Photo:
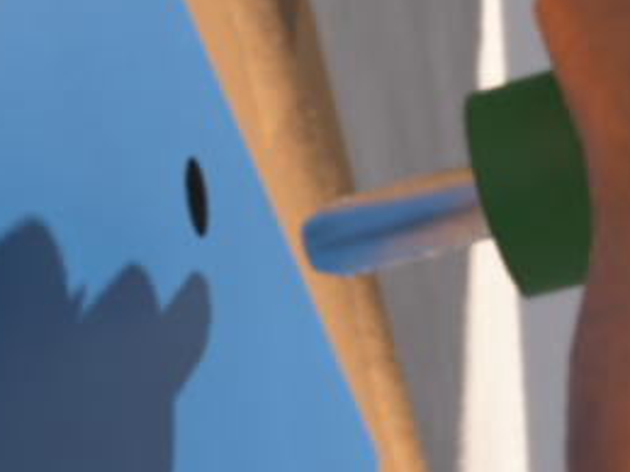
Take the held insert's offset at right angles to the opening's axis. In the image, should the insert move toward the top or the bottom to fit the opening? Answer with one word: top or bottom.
top
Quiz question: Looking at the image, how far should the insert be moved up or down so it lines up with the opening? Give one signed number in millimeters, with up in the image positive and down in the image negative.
+5 mm
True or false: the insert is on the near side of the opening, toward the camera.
False
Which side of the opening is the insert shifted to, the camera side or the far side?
The far side, 6 mm.
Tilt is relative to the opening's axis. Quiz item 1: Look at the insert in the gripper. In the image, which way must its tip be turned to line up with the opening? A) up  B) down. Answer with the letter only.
A
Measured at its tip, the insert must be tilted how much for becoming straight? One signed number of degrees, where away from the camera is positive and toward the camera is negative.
-6°
